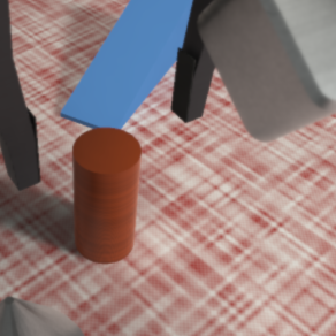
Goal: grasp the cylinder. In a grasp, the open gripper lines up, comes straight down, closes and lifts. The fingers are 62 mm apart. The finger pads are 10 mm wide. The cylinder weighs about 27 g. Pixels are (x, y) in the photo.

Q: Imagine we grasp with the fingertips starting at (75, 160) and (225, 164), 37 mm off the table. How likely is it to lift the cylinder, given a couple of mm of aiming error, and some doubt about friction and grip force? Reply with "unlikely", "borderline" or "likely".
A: unlikely
